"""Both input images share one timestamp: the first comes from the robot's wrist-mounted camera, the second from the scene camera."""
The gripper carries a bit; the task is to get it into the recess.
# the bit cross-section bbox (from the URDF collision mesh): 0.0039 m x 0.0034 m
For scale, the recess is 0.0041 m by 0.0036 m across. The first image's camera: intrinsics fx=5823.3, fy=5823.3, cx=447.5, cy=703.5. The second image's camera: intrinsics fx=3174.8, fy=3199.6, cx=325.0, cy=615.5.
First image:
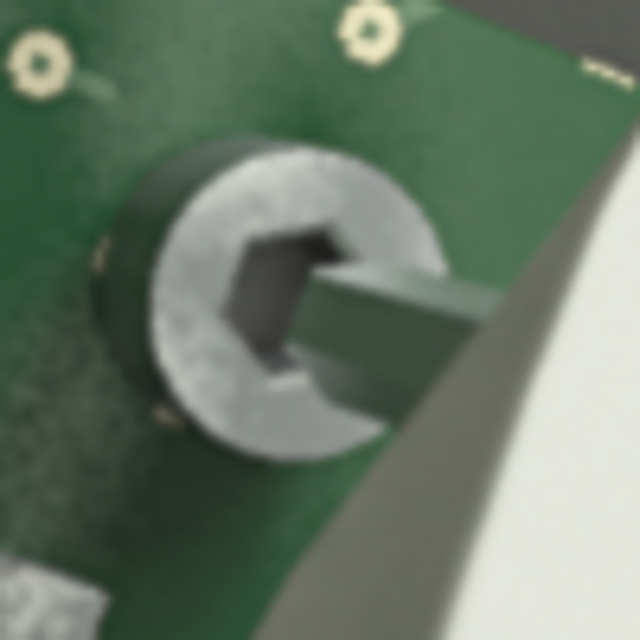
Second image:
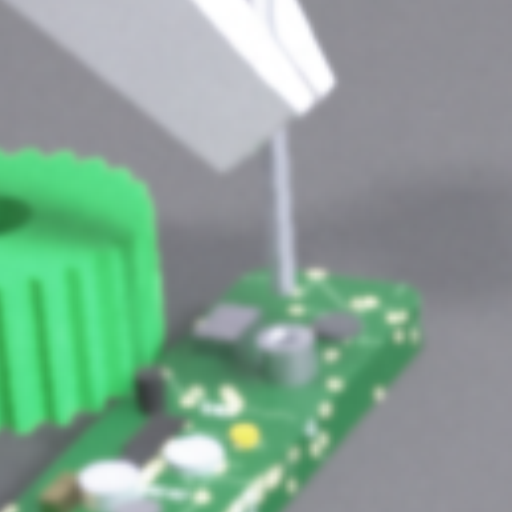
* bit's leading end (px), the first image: (354,331)
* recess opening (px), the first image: (301,305)
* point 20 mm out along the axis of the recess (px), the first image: (551,386)
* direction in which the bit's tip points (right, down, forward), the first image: [-0.29, -0.15, 0.94]
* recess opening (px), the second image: (285,338)
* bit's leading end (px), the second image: (282,291)
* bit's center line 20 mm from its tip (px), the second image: (274,158)
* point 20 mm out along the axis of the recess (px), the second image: (276,207)
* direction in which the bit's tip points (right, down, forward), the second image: [0.05, 0.87, 0.50]
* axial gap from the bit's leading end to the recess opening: 6.9 mm
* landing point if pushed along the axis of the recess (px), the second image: (285,336)
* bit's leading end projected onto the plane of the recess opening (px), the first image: (276,305)

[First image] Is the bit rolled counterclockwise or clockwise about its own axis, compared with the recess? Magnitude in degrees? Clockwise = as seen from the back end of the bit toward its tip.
2.1° clockwise

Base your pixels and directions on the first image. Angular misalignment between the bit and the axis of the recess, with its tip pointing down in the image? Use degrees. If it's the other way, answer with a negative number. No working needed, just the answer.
0.0

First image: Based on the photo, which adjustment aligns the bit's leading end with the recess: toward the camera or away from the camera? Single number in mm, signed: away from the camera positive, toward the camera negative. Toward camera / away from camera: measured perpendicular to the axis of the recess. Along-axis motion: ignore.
0.7

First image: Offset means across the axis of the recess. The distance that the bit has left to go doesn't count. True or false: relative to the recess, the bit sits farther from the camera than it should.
False
